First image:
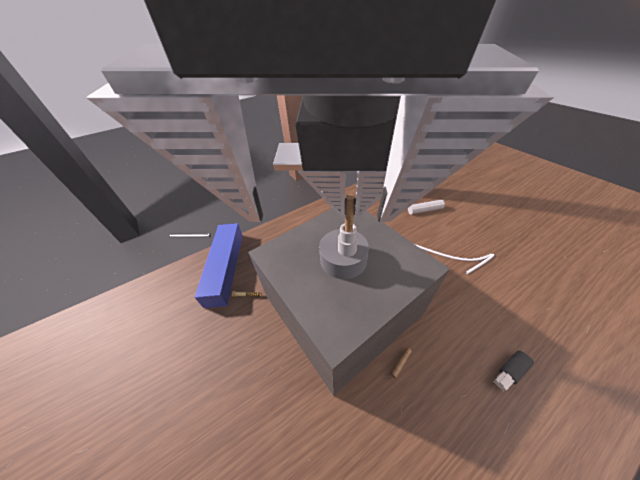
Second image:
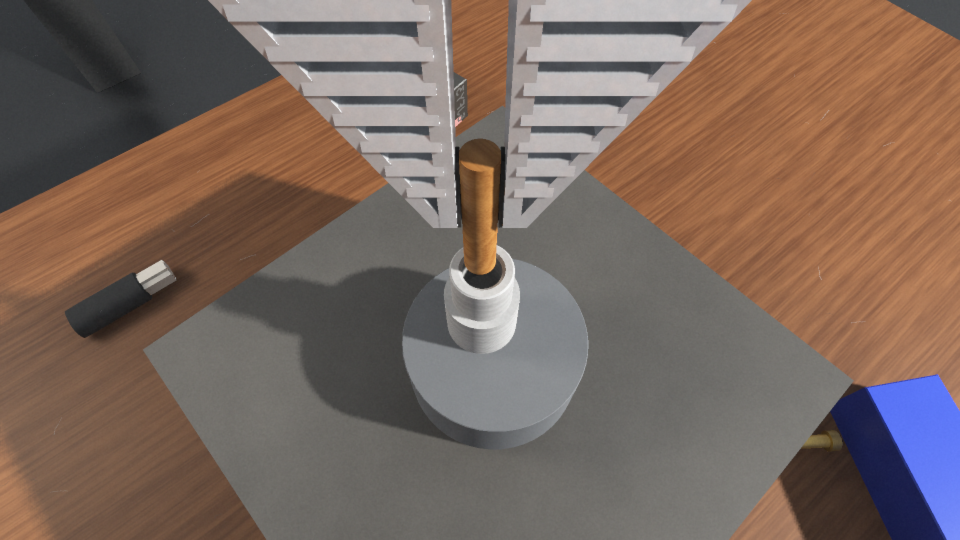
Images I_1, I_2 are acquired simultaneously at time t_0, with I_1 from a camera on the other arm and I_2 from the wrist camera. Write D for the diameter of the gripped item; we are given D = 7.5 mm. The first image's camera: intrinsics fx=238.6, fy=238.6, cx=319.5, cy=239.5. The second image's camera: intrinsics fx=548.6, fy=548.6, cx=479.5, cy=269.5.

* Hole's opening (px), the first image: [348, 228]
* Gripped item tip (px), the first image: [348, 229]
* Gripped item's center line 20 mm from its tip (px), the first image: [349, 213]
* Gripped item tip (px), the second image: [480, 260]
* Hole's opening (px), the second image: [482, 269]
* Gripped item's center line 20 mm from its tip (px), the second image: [480, 211]
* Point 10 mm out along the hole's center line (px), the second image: [482, 246]
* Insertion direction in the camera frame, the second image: [0.00, 0.48, 0.88]
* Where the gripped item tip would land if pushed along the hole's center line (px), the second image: [480, 260]
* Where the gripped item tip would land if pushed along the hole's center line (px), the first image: [348, 229]

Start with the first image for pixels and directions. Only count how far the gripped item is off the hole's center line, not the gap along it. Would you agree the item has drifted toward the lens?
Yes

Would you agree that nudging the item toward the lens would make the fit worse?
Yes
